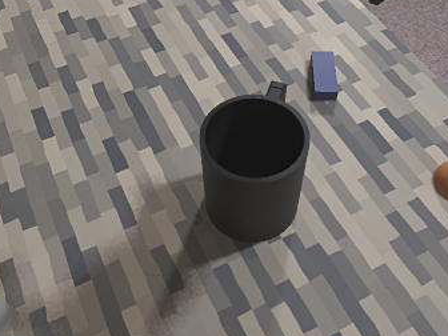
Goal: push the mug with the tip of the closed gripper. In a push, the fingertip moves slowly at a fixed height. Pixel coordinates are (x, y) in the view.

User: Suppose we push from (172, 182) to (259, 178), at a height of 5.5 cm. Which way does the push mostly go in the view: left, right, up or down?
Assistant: right

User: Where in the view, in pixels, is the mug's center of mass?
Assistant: (255, 168)

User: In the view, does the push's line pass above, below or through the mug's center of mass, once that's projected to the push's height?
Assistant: Below it

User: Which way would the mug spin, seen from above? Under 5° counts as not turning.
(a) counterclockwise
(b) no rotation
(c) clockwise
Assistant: a
